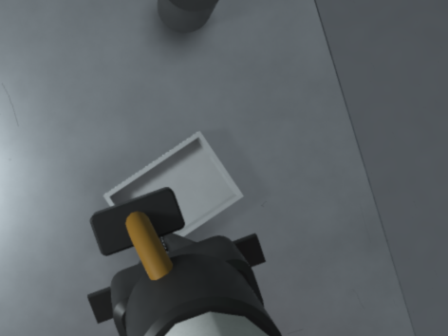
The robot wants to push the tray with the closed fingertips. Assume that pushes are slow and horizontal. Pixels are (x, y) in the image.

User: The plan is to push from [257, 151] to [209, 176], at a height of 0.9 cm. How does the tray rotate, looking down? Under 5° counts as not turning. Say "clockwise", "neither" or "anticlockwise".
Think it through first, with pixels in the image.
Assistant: In the image, it goes mostly left.
The center of mass is at [172, 195].
The push's line passes through the center of mass.
Pushing left, through the center of mass, slides it with almost no turn.
Answer: neither
